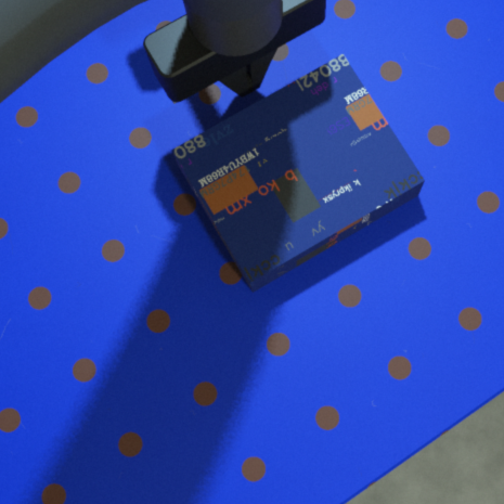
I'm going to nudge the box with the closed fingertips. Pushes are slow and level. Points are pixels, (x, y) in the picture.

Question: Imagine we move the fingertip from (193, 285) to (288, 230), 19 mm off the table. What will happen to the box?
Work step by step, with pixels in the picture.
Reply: In the picture, it goes mostly right.
The center of mass is at (297, 173).
The push's line passes below the center of mass.
Pushing right, below the center of mass, turns it counterclockwise.
Answer: It slides, and turns counterclockwise by about 15° (seen from above).
